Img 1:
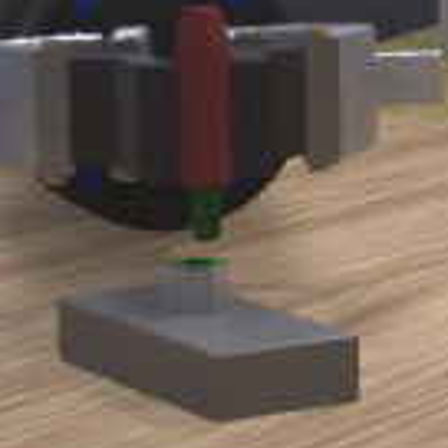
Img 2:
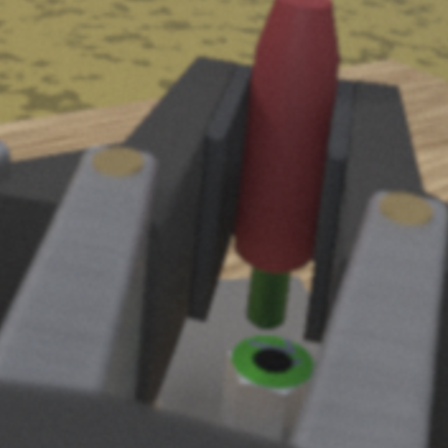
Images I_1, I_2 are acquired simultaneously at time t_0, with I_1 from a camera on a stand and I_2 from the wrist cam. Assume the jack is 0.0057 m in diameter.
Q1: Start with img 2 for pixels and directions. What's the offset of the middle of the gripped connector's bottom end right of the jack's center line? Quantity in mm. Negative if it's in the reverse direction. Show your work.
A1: Tip at (265, 321), jack at (272, 360)
Gap along the axis ≈ 4.7 mm
Pushed straight in, it lands at (261, 352)
Its miss has a component of 12.6 px left
Scale that way ≈ 7.45 px/mm
Offset = 12.6 / 7.45 = 1.7 mm
Answer: -1.7

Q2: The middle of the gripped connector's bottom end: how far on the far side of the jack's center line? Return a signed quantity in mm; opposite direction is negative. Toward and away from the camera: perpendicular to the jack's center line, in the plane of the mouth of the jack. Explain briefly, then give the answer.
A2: Img 2: tip at (265, 321), jack at (272, 360)
Img 1: tip at (207, 240), jack at (198, 262)
Let g be the gap along the axis, d the offset away from img 2's camera, and s the offset to the right in img 2
s ≈ -1.7 mm
In img 2 it looks 4.7 mm out along the axis: 0.82 g + 0.57 d = 4.7
In img 1 it looks 4.3 mm out along the axis: 0.98 g - 0.18 d - 0.03 s = 4.3
Solving: g = 4.6 mm, d = 1.6 mm
Answer: 1.6

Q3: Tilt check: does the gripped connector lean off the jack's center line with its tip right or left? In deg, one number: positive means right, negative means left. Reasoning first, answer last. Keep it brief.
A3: Tip at (265, 321)
30 mm back along its center line: (290, 115)
If it were straight, that would be at (291, 110)
The difference has a component of 0.4 px left
At about 7.92 px/mm, that's 0.4 / 7.92 = 0.1 mm
Its back end leans asin(0.1 / 30) = 0° that way
Answer: 0

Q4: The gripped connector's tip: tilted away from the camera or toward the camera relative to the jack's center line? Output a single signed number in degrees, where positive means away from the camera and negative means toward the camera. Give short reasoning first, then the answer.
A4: If it were straight, the gripped connector would be seen about 58° from end-on
It's seen about 54° from end-on
Its back end leans 58 - 54 = 4° toward the camera, so its tip points away from the camera
Answer: 4
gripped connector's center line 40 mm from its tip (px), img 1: (201, 35)
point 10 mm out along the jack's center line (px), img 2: (281, 293)
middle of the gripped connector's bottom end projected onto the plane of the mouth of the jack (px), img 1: (207, 263)
